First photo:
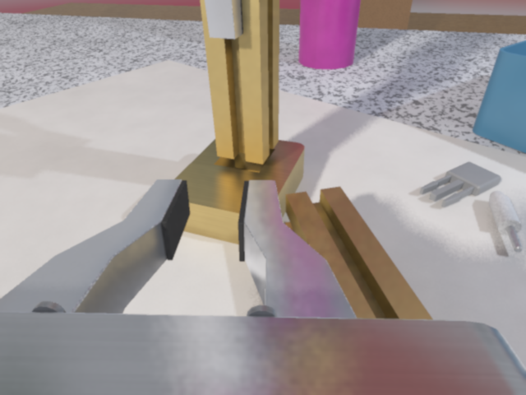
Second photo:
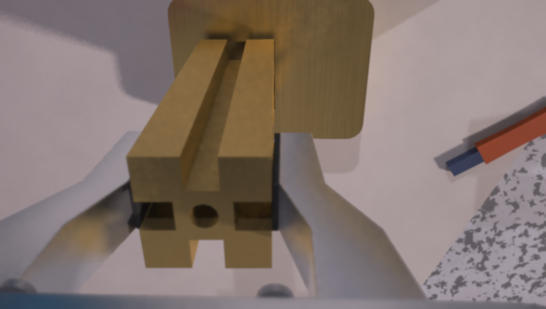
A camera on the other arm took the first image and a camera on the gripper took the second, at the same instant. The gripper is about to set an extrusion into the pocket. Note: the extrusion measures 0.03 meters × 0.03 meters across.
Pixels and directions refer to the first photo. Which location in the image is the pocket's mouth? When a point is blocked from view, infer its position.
(245,156)
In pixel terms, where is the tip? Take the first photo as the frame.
(248,148)
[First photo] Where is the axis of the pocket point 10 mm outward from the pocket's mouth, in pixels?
(244,142)
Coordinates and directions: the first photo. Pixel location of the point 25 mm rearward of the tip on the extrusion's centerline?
(247,111)
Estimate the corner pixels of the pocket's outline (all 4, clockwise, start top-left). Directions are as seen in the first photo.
(233,142), (275,149), (259,172), (213,164)
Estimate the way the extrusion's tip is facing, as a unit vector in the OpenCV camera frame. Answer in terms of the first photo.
[0.02, 0.79, 0.61]
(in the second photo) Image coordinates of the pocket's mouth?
(240,76)
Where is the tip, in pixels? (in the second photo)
(238,75)
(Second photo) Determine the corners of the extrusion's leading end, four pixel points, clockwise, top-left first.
(200,39), (273,39), (274,108), (205,108)
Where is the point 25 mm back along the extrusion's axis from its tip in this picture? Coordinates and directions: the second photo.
(233,95)
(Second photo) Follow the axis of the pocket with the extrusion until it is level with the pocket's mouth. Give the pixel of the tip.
(239,70)
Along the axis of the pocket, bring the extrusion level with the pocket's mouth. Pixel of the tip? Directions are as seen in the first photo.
(249,157)
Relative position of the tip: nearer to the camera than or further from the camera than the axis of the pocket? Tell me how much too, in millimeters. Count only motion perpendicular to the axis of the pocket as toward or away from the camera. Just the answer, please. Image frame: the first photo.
nearer, 1.1 mm
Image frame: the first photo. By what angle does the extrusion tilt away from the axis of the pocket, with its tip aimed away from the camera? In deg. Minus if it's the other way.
1
